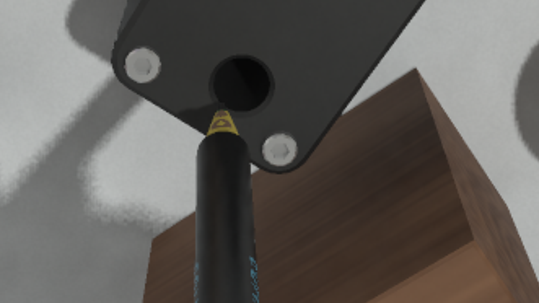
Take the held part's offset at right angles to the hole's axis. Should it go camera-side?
Yes.
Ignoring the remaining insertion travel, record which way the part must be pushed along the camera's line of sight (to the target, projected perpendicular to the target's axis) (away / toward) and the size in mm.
Toward, 2.7 mm
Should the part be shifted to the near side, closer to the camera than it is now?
Yes
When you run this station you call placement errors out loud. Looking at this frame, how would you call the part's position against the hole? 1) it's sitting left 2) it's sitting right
1
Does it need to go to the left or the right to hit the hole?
right
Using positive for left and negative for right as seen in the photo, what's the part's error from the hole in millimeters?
+3.1 mm
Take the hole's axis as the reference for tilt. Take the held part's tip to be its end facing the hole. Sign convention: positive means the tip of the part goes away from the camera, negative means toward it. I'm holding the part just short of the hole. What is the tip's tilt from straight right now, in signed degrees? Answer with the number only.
-4
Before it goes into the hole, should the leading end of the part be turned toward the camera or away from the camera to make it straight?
away
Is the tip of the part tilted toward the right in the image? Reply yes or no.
no
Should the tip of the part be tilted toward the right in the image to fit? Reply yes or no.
yes
